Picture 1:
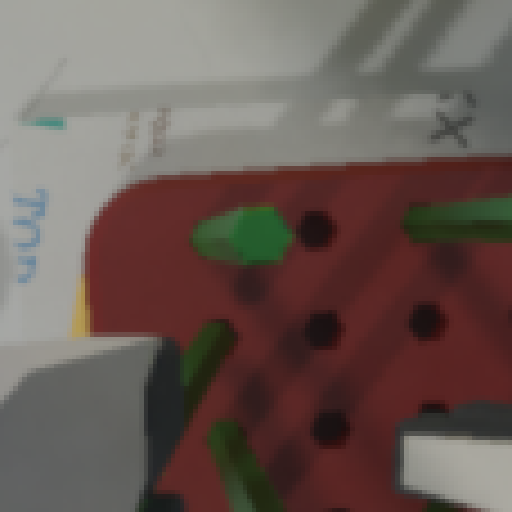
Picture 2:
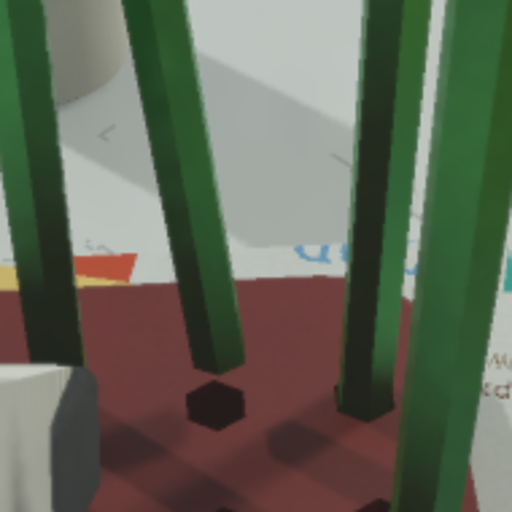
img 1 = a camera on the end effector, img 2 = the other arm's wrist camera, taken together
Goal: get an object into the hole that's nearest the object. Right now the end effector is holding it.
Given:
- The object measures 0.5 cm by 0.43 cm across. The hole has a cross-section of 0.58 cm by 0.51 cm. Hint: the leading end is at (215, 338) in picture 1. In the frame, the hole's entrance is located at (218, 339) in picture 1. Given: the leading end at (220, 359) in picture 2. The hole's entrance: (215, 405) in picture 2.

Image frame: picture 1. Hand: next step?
Tilt the object's tail end 10° to the right and 7° toward the top of the picture, pivoting on its leading end. Roll it 3° anticlockwise, as seen from its tail end. Move the object 0.6 mm to the right. Then slide it straight in.
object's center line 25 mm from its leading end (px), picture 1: (187, 384)
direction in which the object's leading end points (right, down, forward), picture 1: [0.02, -0.24, 0.97]
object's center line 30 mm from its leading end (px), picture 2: (161, 41)
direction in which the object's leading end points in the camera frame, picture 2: [0.10, 0.73, 0.67]
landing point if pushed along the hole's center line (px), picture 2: (220, 399)
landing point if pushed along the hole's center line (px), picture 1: (213, 336)
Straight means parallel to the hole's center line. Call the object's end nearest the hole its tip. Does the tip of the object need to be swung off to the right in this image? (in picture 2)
No.
